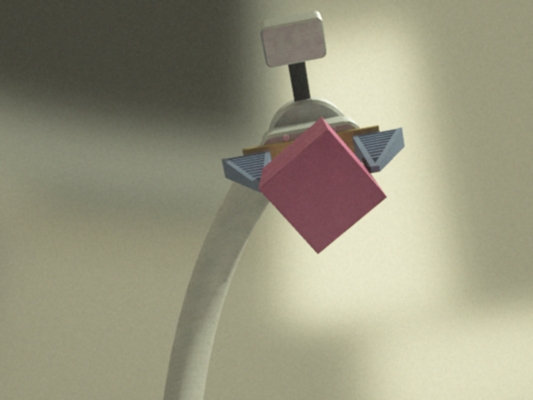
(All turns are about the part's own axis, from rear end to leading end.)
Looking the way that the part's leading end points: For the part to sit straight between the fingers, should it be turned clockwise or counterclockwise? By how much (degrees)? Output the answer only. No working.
Counterclockwise, 31.3°

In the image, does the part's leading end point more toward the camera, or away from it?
Toward
